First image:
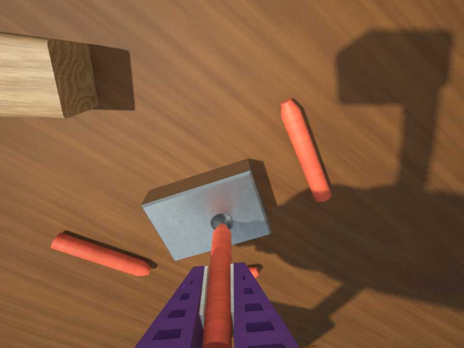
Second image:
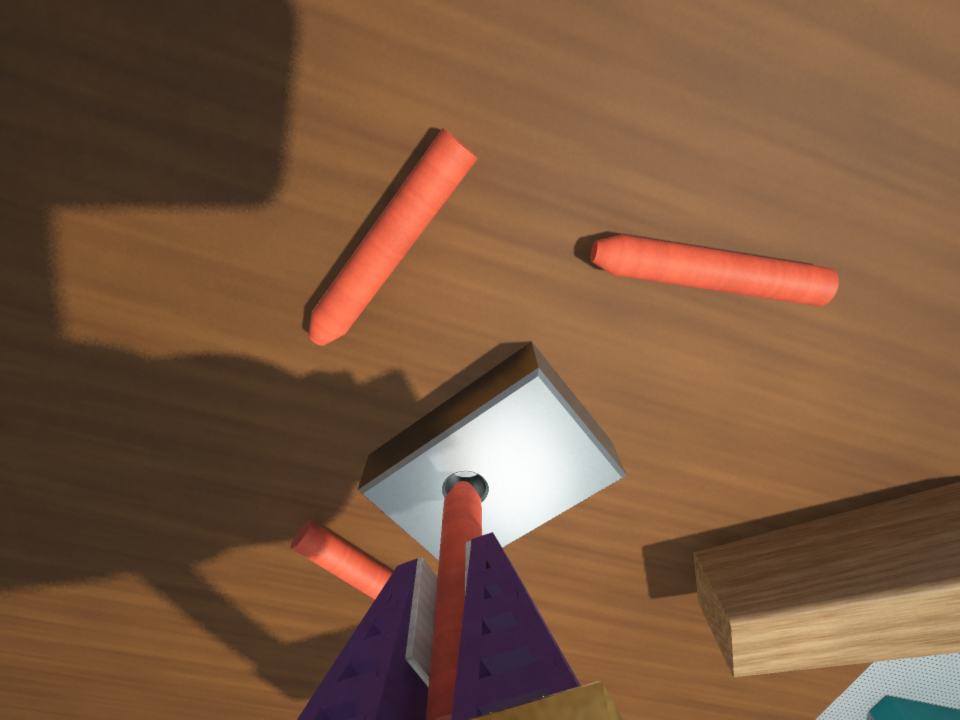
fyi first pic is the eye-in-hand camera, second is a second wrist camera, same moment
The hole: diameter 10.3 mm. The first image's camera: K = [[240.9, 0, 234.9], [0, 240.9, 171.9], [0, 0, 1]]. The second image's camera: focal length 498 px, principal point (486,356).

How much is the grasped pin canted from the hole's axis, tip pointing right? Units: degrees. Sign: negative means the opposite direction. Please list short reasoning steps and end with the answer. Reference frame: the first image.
Tip at (222,227)
50 mm back along its center line: (217,332)
If it were straight, that would be at (218,329)
The difference has a component of 1.2 px left
At about 3.2 px/mm, that's 1.2 / 3.2 = 0.4 mm
Its rear end leans asin(0.4 / 50) = 0° that way
Answer: 0
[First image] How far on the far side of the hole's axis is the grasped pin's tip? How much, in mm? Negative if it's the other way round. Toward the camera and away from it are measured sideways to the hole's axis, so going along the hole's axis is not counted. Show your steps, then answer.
The first image: tip at (222,227), hole at (222,223)
The second image: tip at (463,488), hole at (465,489)
Let g be the gap along the axis, d the offset away from the first image's camera, and s the offset to the right in the first image
s ≈ 0.1 mm
In the first image it looks 2.0 mm out along the axis: 0.61 g + 0.79 d = 2.0
In the second image it looks -0.2 mm out along the axis: 0.65 g - 0.72 d + 0.23 s = -0.2
Solving: g = 1.3 mm, d = 1.5 mm
Answer: 1.5
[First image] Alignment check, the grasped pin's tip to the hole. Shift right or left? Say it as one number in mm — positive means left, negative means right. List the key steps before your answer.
Tip at (222,227), hole at (222,223)
Gap along the axis ≈ 1.4 mm
Pushed straight in, it lands at (222,225)
Its miss has a component of 0.3 px right
Scale that way ≈ 1.99 px/mm
Offset = 0.3 / 1.99 = 0.2 mm
Answer: 0.2
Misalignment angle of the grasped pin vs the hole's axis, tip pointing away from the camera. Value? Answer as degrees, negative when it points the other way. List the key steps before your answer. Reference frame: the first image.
If it were straight, the grasped pin would be seen about 38° from end-on
It's seen about 40° from end-on
Its rear end leans 40 - 38 = 2° farther from the camera, so its tip points closer to the camera
Answer: -2
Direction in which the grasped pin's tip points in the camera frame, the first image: [-0.02, -0.46, 0.89]
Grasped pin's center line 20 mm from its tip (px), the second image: (461,550)
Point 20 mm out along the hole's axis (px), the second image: (464,552)
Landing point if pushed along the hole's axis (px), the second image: (463,485)
